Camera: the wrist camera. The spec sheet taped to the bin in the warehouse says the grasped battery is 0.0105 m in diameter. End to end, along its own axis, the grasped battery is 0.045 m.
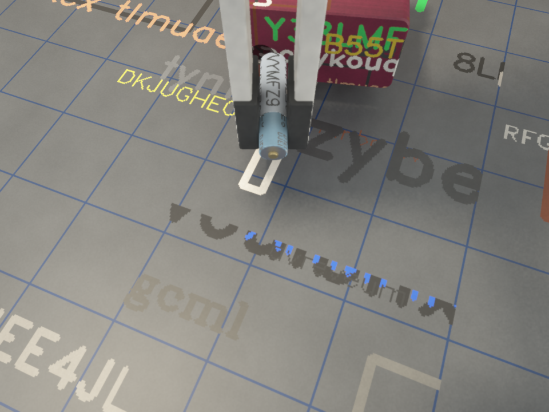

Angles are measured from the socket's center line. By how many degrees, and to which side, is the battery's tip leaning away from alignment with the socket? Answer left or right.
9 degrees, left

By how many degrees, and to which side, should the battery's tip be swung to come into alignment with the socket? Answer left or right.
9 degrees, right

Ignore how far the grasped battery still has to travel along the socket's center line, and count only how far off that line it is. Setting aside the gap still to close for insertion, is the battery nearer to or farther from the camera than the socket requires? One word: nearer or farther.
nearer

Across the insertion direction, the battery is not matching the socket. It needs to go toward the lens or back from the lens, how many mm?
Back from the lens, 6.4 mm.

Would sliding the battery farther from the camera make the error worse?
No

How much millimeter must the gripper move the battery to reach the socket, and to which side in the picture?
5.0 mm to the left

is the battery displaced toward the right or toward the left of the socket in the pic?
toward the right

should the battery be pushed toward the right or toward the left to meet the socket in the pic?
toward the left
